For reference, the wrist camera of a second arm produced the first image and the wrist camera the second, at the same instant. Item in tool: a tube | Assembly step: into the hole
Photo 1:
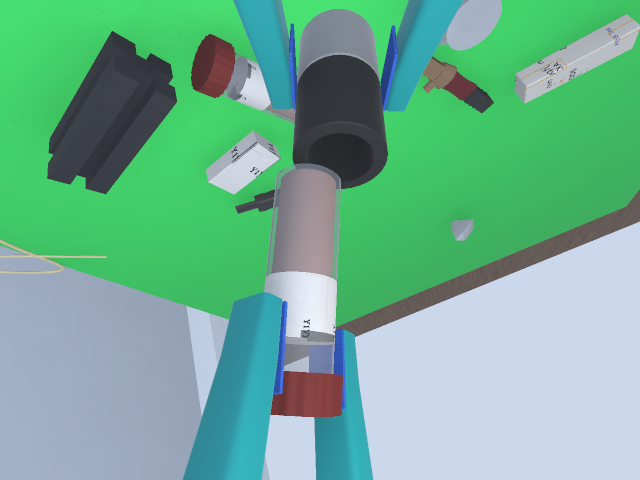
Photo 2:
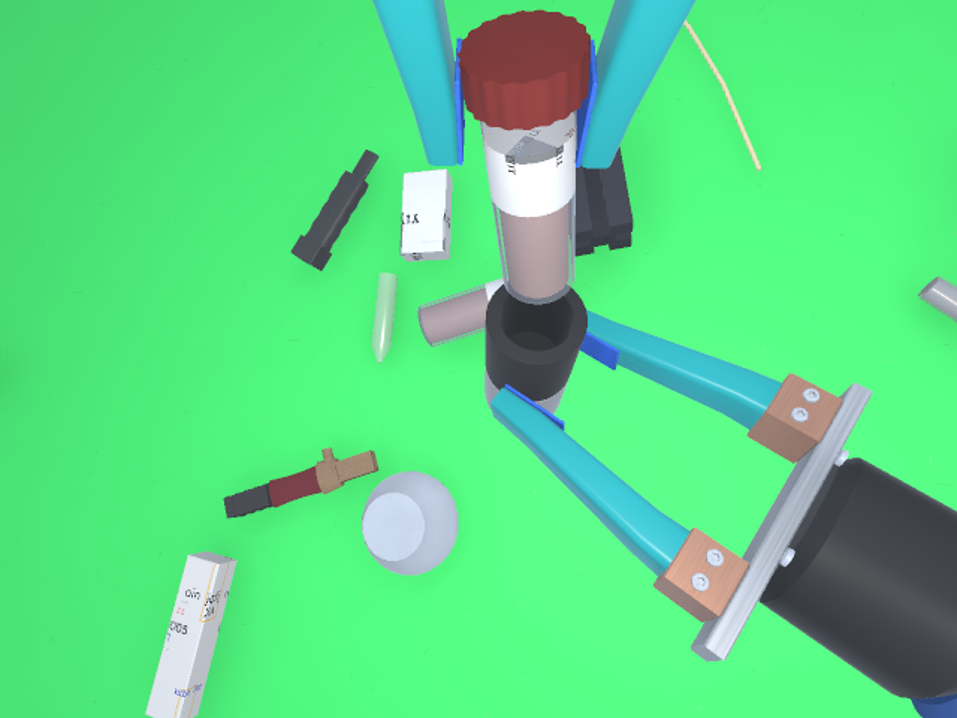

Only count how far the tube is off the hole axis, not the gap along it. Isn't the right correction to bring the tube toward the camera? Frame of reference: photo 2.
Yes
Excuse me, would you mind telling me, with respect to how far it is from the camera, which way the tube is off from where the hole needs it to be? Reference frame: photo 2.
Too far from the camera
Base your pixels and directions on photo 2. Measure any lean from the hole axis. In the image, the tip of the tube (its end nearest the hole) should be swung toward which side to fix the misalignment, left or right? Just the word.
left
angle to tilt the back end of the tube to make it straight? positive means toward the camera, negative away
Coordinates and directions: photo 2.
+8°
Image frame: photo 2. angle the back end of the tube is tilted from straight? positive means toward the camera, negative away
-8°
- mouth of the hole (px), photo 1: (339, 159)
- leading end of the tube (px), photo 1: (308, 178)
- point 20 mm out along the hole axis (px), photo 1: (341, 206)
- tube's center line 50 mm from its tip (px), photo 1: (298, 322)
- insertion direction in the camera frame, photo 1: [0.01, -0.85, 0.53]
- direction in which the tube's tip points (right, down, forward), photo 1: [0.06, -0.94, 0.35]
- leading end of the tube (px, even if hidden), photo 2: (538, 278)
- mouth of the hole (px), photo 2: (536, 317)
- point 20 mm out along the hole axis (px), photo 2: (543, 283)
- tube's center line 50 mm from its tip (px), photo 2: (529, 145)
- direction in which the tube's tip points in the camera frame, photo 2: [0.13, 0.54, 0.83]
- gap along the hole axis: 2.7 mm
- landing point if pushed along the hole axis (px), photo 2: (538, 282)
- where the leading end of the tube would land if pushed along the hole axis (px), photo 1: (309, 173)
